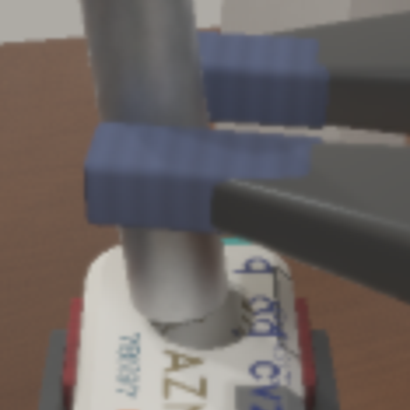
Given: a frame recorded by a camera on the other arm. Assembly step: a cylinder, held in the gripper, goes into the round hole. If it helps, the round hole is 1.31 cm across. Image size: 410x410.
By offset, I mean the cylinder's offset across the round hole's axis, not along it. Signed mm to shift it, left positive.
-3 mm
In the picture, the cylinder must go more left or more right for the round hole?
More right
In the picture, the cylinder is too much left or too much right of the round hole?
Too much left
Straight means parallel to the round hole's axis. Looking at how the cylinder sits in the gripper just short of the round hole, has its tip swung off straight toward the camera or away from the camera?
Its tip has swung 6° toward the camera.
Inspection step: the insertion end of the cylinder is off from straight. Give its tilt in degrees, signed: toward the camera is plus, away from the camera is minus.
6°
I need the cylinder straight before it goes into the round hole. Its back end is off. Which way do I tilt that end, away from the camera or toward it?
Toward the camera.
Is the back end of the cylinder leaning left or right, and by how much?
Left, 7°
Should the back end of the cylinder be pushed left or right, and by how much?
Right, 7°
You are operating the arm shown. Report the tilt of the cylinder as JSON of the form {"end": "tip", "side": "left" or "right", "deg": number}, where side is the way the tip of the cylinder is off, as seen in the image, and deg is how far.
{"end": "tip", "side": "right", "deg": 7}
